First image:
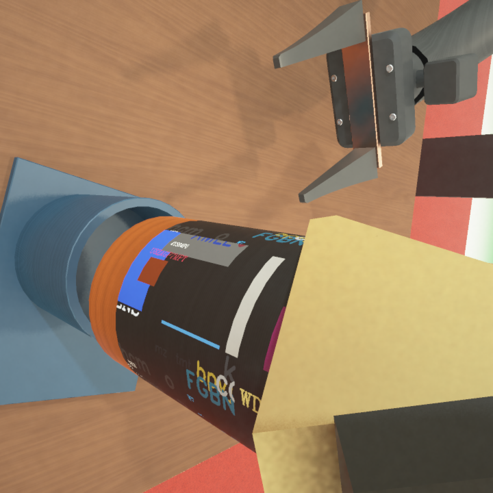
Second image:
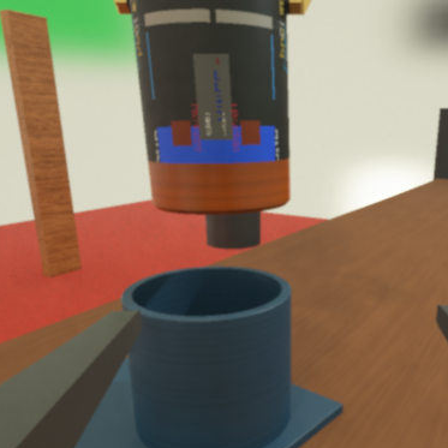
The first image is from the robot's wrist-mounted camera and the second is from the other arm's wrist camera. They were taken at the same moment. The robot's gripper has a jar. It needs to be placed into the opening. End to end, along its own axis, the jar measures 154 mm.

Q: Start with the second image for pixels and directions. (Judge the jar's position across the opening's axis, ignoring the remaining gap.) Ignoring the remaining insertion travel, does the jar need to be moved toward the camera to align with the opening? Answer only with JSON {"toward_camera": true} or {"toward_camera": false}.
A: {"toward_camera": true}
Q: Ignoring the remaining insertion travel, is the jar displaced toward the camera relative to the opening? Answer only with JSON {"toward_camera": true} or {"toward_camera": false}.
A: {"toward_camera": false}
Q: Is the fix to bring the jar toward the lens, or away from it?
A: Toward the lens, 13.0 mm.
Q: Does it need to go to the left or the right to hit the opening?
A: left
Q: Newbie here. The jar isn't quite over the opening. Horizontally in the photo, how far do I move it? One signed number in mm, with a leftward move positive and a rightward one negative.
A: +8.6 mm
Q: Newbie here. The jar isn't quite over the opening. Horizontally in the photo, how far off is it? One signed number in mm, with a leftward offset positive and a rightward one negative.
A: -8.6 mm
